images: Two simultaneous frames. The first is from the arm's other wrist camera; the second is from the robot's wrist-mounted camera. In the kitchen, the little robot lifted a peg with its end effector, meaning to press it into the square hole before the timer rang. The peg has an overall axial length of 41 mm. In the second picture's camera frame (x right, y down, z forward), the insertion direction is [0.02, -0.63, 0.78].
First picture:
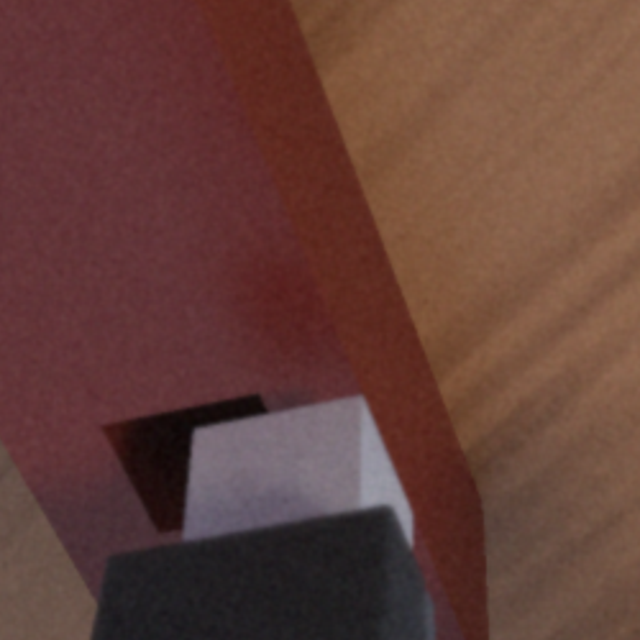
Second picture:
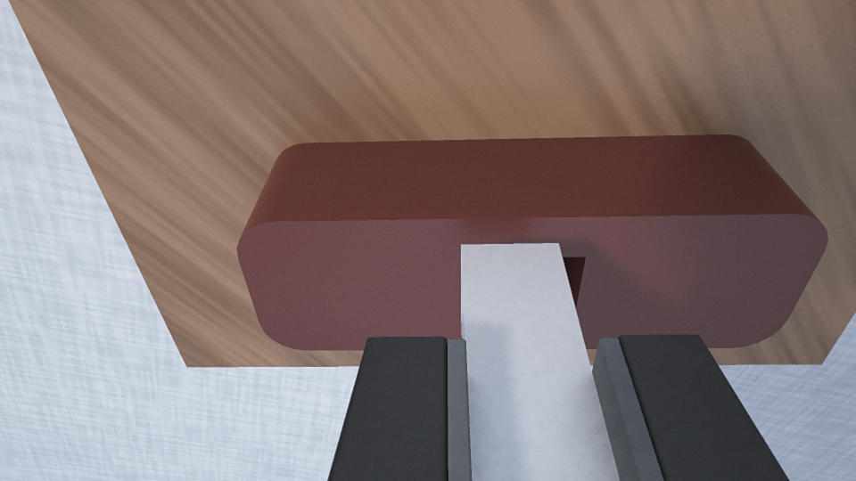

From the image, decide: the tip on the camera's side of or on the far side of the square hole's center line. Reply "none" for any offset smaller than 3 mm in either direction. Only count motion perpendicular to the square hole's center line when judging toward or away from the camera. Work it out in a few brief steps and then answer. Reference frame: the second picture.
The second picture: tip at [506, 275], square hole at [538, 288]
The first picture: tip at [304, 462], square hole at [207, 466]
Let g be the gap along the axis, d the offset away from the second picture's camera, and s the offset to the right in the second picture
s ≈ -4.2 mm
In the second picture it looks -2.5 mm out along the axis: 0.7 g + 0.71 d + 0.02 s = -2.5
In the first picture it looks 7.0 mm across the axis (right is positive): -0.83 d + 0.56 s = 7.0
Solving: g = 8.0 mm, d = -11.3 mm
Answer: camera's side
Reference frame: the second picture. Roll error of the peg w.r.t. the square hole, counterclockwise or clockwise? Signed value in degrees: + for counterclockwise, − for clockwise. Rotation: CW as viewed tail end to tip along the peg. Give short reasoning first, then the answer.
Across its tip, its midline runs from [467, 275] to [545, 274]
Matched to the square hole, that would run from [467, 275] to [545, 274]
So it's rolled about 0°
Answer: 0
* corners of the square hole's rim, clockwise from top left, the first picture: [99, 425], [259, 392], [311, 505], [158, 534]
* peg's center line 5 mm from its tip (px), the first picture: [302, 513]
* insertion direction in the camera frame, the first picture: [0.08, -0.67, 0.74]
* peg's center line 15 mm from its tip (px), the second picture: [518, 363]
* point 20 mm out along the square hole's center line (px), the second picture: [559, 395]
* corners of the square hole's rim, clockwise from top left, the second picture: [498, 257], [585, 256], [574, 316], [495, 317]
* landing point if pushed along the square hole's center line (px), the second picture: [501, 238]
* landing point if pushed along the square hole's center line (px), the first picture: [308, 384]
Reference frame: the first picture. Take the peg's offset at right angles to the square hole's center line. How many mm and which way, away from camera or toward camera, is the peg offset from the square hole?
9.7 mm toward the camera.
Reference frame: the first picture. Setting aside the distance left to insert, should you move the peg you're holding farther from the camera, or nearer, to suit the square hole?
Farther
